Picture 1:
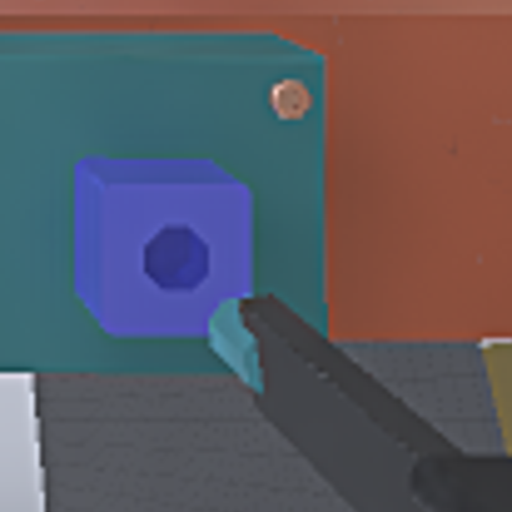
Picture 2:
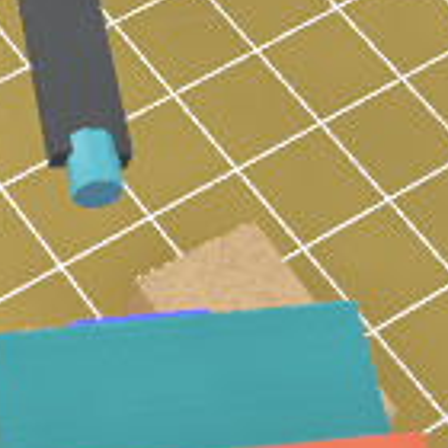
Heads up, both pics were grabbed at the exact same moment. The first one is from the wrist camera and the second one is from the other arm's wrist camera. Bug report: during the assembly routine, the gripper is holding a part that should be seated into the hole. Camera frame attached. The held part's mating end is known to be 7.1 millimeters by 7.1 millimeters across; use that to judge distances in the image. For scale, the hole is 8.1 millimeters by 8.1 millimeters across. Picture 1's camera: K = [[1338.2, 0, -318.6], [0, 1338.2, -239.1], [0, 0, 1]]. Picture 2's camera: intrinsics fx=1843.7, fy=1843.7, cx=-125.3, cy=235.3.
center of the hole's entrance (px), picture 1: (176,259)
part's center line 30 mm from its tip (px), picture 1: (393,471)
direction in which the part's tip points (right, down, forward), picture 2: [0.10, 0.84, -0.53]
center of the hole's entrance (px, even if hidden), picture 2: (131,347)
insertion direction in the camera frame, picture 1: [0.01, 0.02, 1.00]

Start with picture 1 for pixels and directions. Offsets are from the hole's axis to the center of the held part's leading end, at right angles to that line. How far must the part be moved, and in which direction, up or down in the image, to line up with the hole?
1 mm down
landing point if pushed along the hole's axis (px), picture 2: (127,343)
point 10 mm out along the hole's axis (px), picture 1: (207,289)

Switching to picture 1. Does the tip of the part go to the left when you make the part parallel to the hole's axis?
no

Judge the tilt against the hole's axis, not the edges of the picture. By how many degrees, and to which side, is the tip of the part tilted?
2° to the left
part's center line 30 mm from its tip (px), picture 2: (63,26)
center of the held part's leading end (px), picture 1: (240,328)
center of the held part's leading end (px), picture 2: (97,194)
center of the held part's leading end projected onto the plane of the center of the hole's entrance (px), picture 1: (165,253)
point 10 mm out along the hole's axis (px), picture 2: (118,282)
